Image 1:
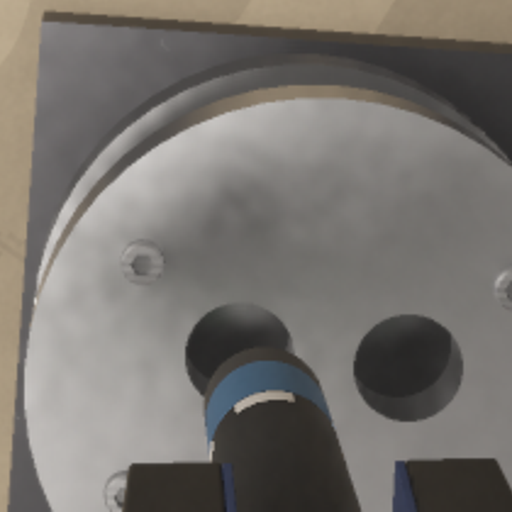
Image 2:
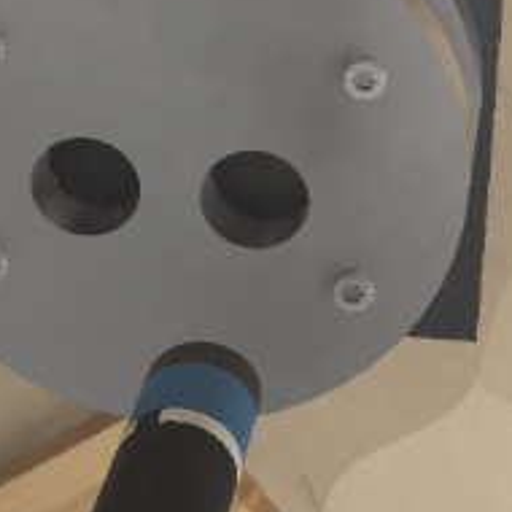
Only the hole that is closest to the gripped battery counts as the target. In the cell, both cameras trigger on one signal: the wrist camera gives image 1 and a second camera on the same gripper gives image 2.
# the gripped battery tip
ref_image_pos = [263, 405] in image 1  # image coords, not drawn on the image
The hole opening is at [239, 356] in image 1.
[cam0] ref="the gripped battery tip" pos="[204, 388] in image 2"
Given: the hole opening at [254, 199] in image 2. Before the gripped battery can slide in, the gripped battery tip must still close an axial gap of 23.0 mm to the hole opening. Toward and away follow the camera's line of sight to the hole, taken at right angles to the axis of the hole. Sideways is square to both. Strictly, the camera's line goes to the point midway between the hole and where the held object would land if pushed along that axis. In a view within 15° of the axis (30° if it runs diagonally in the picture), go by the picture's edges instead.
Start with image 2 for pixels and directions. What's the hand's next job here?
Move the gripped battery 1.7 mm to the left and 5.4 mm nearer to the camera. Then push it straight in.

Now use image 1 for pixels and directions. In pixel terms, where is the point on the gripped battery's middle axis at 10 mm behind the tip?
[275, 459]

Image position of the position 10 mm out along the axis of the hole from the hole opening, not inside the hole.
[248, 401]

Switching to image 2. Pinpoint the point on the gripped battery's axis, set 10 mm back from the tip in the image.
[177, 465]

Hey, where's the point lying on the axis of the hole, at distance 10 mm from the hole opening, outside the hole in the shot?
[234, 253]

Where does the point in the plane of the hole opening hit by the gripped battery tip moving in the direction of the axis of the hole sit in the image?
[254, 248]

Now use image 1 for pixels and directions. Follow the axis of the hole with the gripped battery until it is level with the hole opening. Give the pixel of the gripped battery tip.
[242, 302]
